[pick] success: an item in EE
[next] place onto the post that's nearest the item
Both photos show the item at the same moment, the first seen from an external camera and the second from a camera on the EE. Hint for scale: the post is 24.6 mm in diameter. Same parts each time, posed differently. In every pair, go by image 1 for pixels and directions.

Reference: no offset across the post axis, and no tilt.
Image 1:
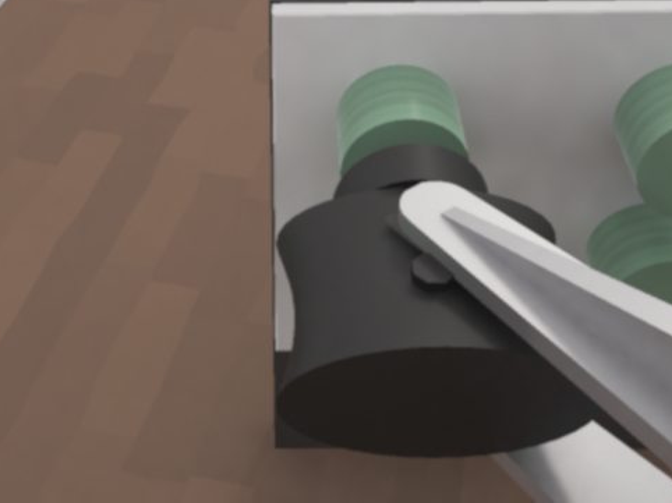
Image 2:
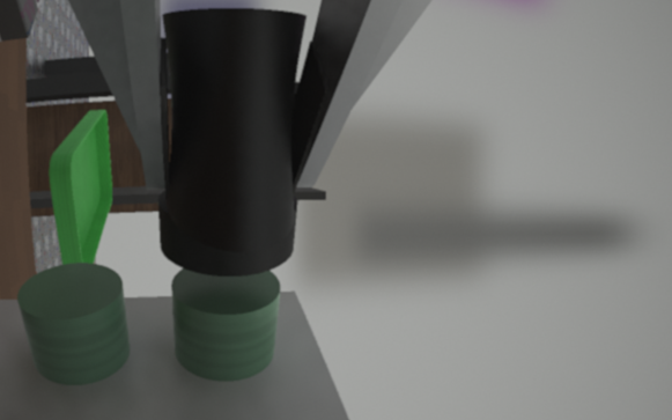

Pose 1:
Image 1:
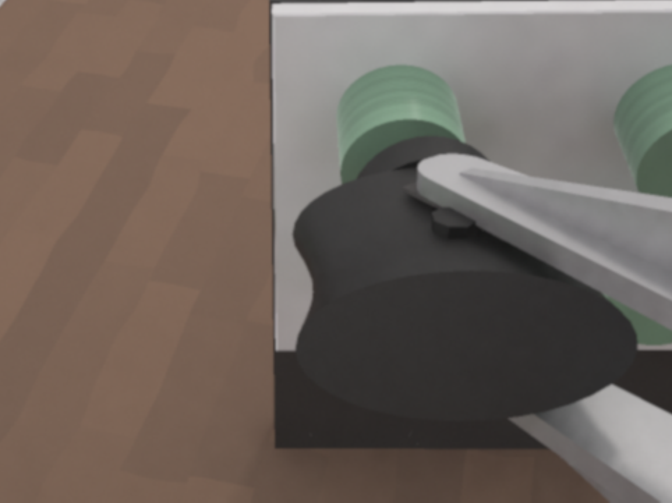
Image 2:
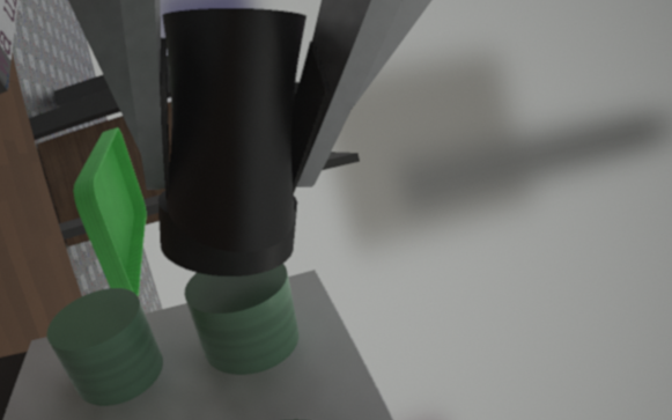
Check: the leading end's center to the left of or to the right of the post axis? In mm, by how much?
3 mm right
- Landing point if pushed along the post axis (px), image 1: (420, 170)
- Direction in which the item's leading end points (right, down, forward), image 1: [0.03, -0.39, 0.92]

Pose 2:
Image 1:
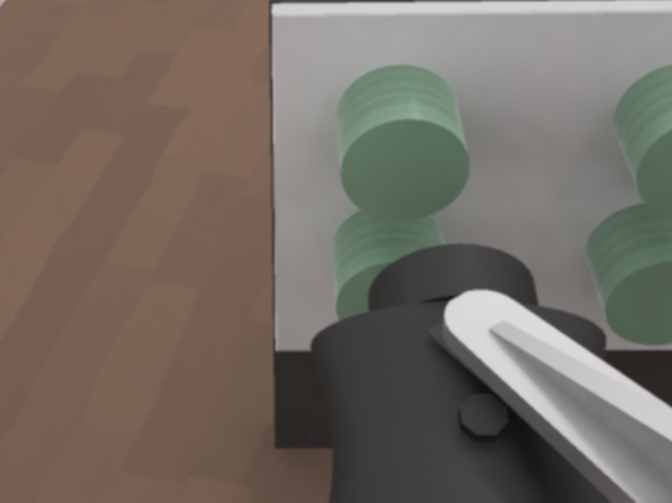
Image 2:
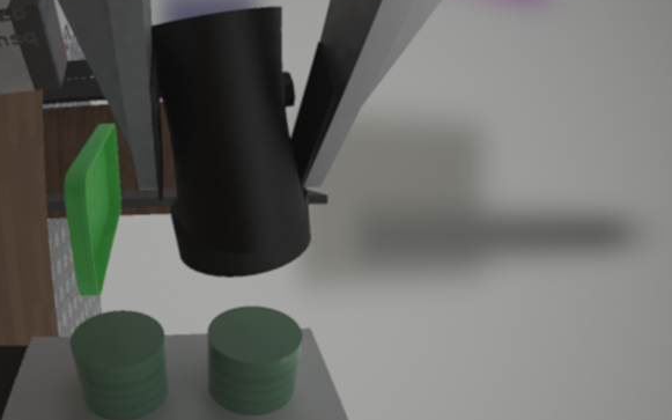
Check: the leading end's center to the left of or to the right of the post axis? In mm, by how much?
5 mm right
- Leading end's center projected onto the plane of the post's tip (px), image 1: (432, 190)
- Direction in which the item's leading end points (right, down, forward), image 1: [0.01, -0.74, 0.68]

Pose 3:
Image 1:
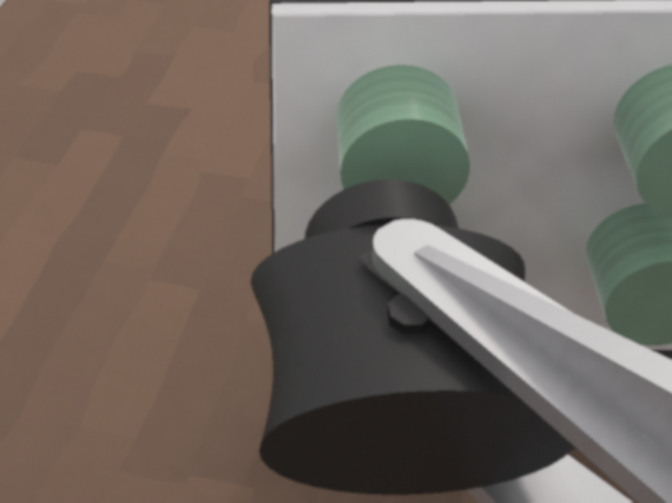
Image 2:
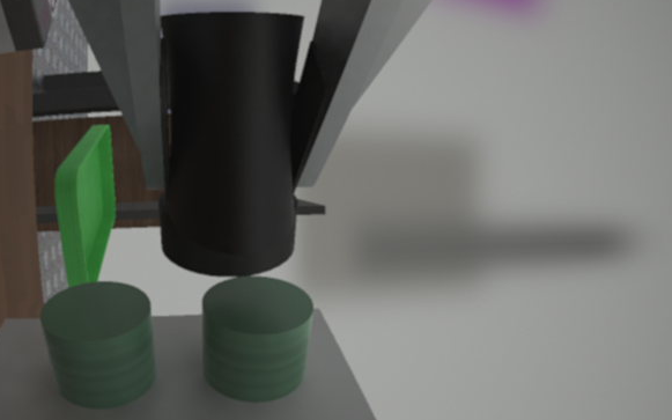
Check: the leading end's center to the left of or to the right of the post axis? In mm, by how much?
6 mm left
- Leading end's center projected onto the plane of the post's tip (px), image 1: (376, 197)
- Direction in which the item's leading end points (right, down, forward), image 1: [-0.03, -0.62, 0.78]

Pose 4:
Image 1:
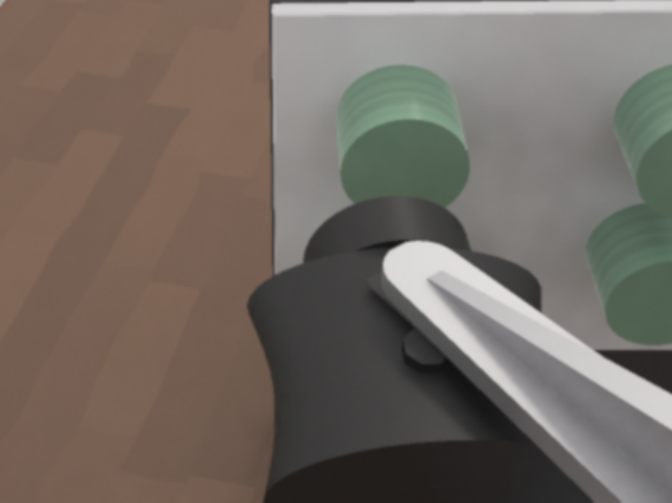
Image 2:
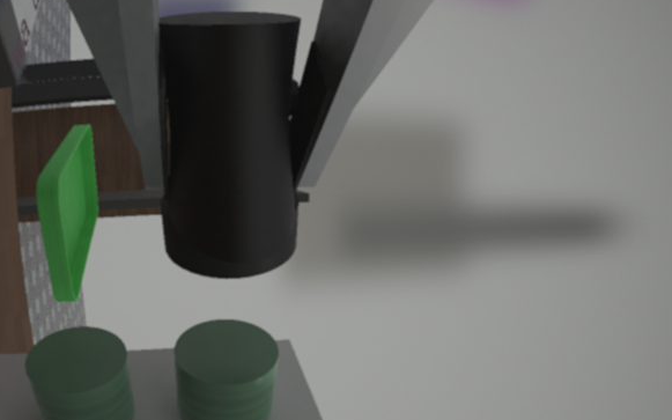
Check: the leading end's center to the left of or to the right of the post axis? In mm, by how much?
5 mm left
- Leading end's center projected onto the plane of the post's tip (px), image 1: (375, 166)
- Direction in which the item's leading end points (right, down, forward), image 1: [-0.06, -0.65, 0.76]
